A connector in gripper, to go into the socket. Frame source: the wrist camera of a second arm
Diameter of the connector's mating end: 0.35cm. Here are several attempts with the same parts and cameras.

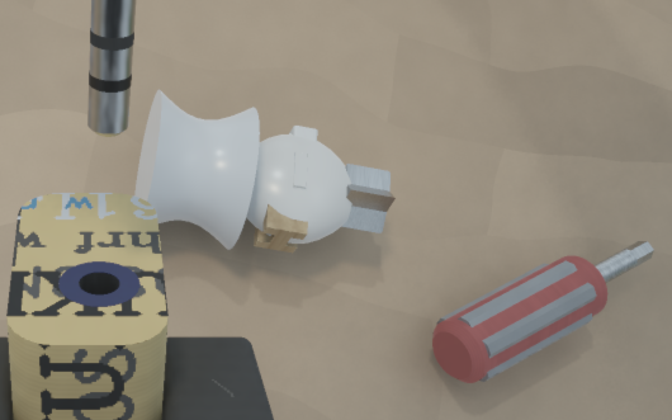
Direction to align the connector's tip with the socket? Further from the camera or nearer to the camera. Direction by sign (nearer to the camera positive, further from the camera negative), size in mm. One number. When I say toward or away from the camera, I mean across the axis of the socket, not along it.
2.2
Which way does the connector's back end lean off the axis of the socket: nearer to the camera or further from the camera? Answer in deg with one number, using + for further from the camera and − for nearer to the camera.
-2
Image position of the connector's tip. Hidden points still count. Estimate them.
[107, 130]
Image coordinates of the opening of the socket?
[99, 283]
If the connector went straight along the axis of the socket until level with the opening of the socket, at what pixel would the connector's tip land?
[105, 270]

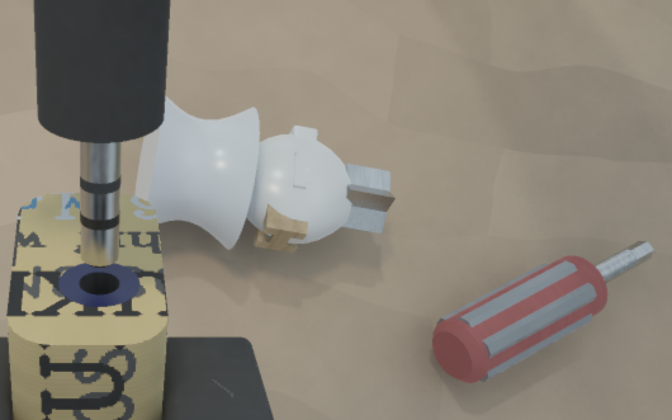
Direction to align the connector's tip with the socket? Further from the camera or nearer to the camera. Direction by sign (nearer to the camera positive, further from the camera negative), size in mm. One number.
0.0
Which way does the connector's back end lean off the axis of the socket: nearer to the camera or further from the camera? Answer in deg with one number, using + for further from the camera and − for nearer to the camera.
0
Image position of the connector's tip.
[99, 260]
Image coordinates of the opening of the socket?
[99, 283]
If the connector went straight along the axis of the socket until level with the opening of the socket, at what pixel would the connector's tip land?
[99, 283]

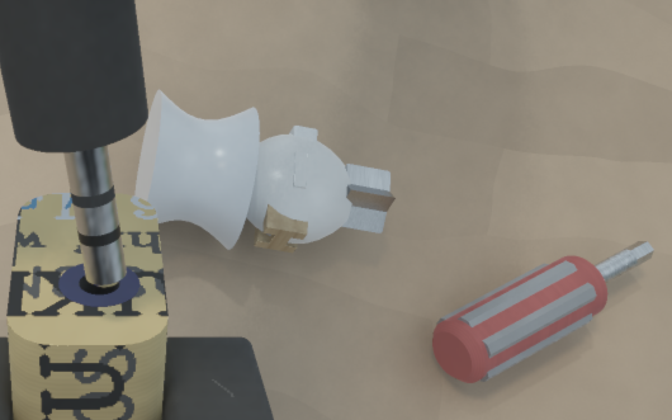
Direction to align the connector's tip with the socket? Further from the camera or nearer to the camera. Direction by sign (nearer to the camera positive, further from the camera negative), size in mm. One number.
-5.8
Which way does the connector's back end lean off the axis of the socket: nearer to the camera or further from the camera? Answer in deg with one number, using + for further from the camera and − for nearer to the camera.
2
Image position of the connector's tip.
[107, 279]
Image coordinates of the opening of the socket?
[99, 283]
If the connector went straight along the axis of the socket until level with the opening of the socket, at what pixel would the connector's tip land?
[106, 320]

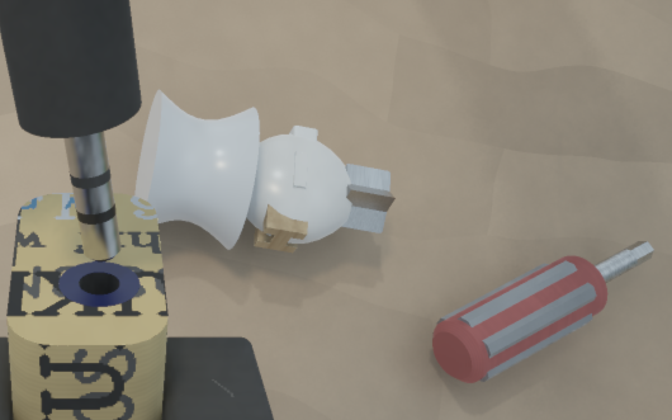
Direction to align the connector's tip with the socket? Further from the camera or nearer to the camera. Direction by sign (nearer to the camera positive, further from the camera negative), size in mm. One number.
1.3
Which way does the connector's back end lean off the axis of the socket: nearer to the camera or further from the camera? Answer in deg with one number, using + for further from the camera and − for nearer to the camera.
1
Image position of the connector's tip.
[103, 254]
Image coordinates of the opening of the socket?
[99, 283]
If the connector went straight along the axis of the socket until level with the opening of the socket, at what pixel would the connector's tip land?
[103, 276]
